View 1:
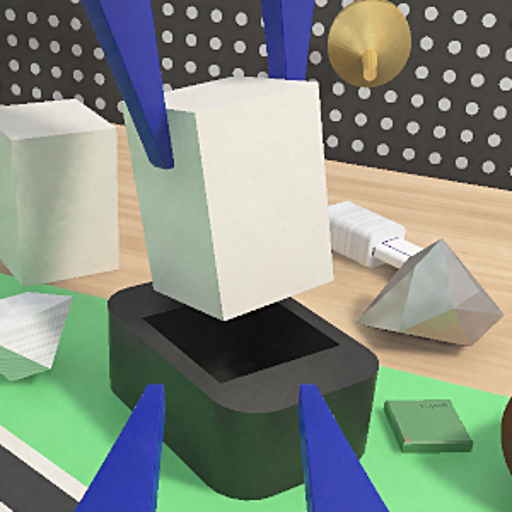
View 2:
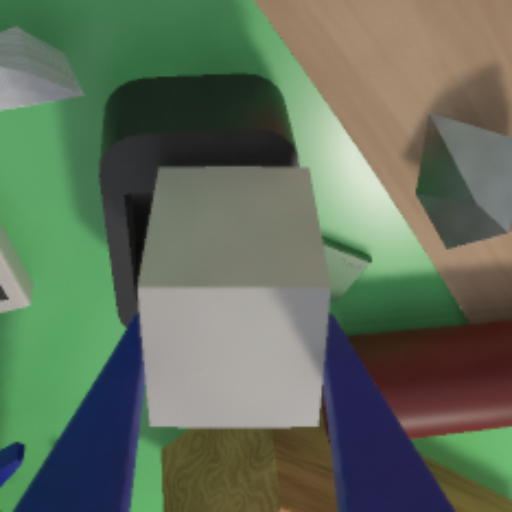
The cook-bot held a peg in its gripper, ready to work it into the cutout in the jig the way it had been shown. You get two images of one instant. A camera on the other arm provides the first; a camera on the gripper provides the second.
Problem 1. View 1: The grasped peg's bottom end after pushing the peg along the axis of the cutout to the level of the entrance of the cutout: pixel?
[240, 307]
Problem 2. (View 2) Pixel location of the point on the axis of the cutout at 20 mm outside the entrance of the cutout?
[206, 301]
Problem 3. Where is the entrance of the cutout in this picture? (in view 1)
[240, 331]
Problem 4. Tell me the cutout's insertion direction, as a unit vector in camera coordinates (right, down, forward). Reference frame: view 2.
[-0.08, -0.75, 0.66]
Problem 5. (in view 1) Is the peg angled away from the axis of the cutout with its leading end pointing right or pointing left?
right
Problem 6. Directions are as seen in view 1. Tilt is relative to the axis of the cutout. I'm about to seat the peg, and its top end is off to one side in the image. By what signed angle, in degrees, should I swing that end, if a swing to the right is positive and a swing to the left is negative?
10°
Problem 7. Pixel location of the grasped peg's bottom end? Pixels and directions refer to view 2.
[234, 231]
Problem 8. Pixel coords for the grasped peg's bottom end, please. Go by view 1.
[241, 285]
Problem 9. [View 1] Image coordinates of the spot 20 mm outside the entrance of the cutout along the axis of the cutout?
[244, 262]
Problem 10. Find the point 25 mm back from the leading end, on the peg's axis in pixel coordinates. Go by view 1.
[230, 195]
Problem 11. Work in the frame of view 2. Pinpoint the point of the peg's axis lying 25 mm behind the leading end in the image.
[234, 288]
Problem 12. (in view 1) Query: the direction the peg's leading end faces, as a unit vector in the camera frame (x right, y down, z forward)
[0.12, 0.88, 0.46]
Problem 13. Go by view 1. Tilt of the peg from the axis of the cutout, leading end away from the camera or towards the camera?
towards
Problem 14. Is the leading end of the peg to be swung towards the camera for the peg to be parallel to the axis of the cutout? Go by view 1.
no
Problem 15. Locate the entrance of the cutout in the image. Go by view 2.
[202, 246]
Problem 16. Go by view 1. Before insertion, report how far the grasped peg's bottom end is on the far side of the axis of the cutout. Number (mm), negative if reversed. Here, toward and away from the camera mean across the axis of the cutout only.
13.5
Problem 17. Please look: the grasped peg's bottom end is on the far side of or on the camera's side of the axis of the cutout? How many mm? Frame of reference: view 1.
13.5 mm to the far side
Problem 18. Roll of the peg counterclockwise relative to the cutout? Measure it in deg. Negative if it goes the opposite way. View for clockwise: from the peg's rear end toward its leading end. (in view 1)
0
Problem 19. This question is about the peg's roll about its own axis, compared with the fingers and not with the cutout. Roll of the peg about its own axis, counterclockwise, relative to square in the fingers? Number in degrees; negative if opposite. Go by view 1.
0
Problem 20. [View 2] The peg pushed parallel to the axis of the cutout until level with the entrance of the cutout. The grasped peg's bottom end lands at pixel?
[231, 213]
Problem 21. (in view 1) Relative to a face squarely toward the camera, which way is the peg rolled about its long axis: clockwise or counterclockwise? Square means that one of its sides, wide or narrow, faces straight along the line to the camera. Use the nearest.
counterclockwise
